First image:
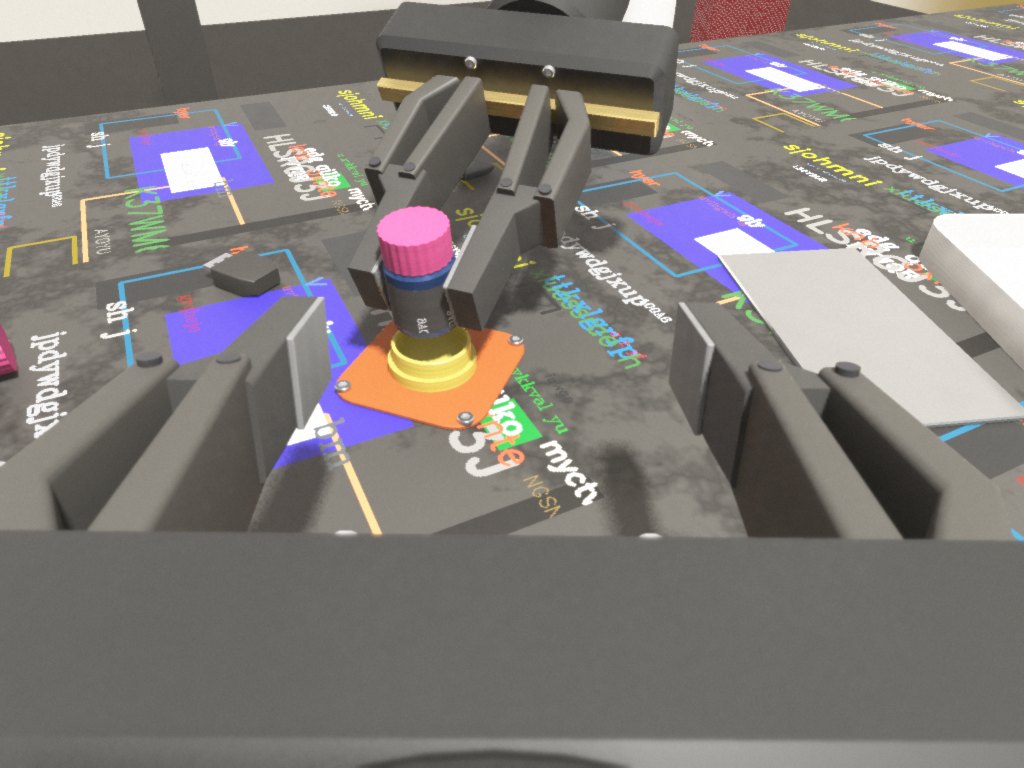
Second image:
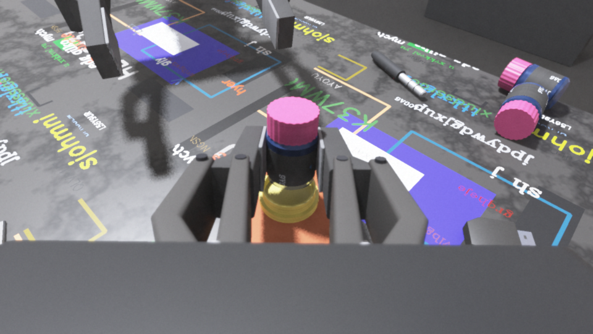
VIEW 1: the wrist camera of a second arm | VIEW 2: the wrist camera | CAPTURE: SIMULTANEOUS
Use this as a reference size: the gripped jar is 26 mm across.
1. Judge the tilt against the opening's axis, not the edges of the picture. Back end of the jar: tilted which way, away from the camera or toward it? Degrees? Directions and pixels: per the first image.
Toward the camera, 6°
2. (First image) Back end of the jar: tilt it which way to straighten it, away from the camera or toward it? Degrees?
Away from the camera, 6°
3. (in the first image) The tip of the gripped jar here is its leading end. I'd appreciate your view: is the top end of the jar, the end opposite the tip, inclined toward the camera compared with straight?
Yes
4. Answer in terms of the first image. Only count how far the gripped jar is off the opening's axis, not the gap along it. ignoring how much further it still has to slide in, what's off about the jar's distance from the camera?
it's too far
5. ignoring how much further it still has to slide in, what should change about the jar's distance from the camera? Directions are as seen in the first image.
make it closer
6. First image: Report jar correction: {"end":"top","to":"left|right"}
{"end":"top","to":"right"}
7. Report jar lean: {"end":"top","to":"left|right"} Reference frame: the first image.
{"end":"top","to":"left"}
